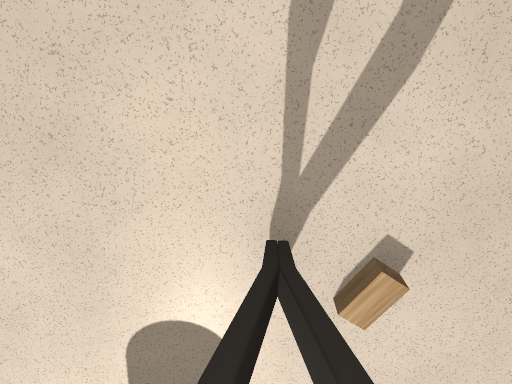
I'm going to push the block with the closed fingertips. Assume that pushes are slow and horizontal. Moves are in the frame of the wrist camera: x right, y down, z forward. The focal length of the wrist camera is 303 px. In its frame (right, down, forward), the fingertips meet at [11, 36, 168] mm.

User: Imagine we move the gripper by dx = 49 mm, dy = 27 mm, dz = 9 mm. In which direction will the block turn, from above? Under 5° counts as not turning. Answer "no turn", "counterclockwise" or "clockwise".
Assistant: counterclockwise

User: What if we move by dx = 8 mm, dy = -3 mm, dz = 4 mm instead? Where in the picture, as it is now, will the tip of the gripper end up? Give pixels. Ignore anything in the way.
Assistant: [290, 249]
